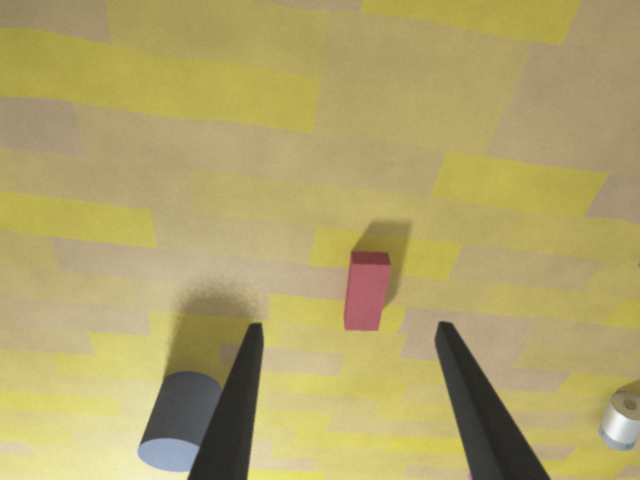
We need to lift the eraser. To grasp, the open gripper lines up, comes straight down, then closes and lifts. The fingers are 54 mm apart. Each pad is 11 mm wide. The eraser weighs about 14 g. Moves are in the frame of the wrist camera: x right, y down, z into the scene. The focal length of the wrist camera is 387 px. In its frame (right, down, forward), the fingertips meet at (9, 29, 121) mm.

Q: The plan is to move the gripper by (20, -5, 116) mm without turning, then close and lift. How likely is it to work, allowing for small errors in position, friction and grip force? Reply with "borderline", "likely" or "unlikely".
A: borderline

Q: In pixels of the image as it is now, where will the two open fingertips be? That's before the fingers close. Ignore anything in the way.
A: (324, 278) and (412, 278)

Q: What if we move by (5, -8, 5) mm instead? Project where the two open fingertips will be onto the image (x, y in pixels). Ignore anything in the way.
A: (280, 303) and (446, 302)

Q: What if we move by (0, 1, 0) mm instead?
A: (263, 335) and (436, 334)

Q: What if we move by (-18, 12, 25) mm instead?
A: (224, 348) and (368, 347)

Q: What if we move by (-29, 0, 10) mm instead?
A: (183, 324) and (343, 323)

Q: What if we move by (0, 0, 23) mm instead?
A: (272, 317) and (417, 316)

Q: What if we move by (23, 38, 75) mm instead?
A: (331, 371) and (437, 371)

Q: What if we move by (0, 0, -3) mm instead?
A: (261, 334) and (439, 333)

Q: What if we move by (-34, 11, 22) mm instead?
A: (178, 348) and (325, 347)
